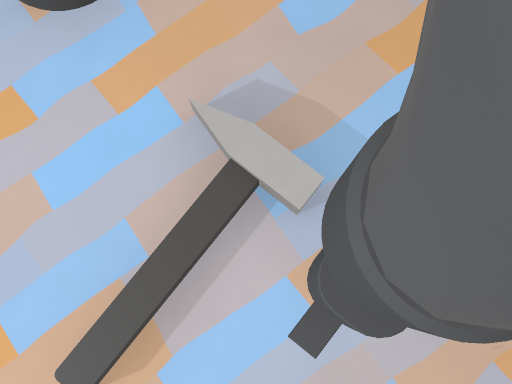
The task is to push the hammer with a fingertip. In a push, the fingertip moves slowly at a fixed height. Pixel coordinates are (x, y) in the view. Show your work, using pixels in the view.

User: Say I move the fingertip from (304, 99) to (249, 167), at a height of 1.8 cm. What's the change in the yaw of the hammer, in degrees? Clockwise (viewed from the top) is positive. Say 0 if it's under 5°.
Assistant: Center of mass: (251, 170)
Looking along the push, its line passes 0.1 cm right of the center of mass.
That leaves almost no lever to turn it.
Answer: 0
